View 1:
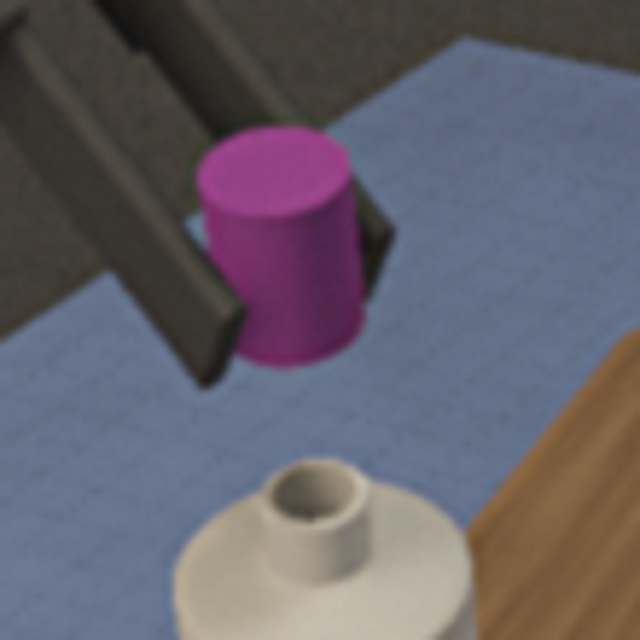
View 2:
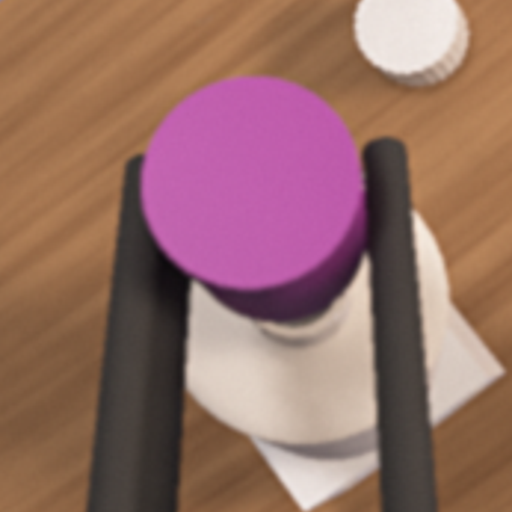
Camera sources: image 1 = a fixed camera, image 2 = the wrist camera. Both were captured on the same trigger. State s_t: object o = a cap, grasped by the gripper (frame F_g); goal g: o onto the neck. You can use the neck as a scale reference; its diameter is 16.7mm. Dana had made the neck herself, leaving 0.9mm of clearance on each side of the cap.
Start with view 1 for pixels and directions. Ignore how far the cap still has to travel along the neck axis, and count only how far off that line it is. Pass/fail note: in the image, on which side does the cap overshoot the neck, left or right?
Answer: Left
